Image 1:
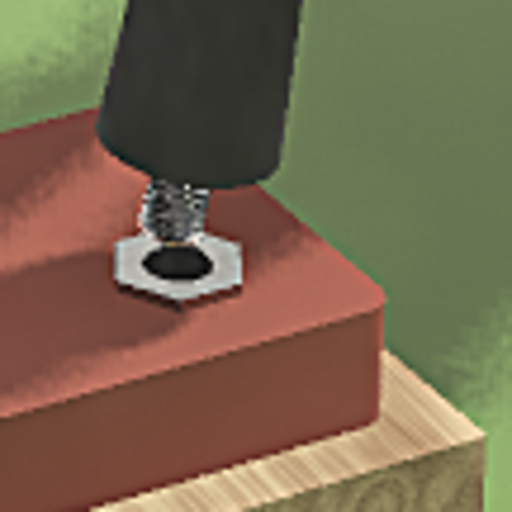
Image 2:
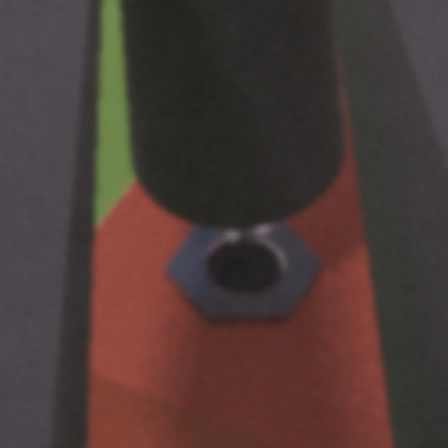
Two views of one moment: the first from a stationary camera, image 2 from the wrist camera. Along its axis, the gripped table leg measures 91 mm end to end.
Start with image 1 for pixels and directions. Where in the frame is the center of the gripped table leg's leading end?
(170, 230)

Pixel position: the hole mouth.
(178, 262)

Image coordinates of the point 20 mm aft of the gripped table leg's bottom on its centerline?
(199, 85)

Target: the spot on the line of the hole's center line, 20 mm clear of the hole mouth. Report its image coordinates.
(182, 120)

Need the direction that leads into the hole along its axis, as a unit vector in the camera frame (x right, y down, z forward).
[0.01, 0.92, 0.39]

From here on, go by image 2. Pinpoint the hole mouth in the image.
(244, 264)

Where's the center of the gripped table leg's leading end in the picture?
(244, 214)

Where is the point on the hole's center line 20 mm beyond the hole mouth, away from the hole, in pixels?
(253, 135)

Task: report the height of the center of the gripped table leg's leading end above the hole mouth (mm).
5.7

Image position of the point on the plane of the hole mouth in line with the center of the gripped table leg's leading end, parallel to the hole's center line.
(241, 249)

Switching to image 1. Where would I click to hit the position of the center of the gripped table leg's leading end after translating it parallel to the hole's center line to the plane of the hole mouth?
(169, 270)

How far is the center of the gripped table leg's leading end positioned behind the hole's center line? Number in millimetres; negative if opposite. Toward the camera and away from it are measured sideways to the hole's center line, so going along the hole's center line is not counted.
-2.1

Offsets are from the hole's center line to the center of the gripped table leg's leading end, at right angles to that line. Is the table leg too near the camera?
Yes

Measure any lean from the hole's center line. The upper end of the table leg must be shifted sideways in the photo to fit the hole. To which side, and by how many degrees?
Left, 8°

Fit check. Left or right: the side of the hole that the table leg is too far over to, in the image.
Left

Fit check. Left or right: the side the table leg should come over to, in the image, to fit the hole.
Right

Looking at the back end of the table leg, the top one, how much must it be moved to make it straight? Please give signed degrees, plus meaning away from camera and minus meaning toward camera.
-3°

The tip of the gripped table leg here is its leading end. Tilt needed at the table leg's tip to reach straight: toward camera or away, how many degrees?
Away, 3°
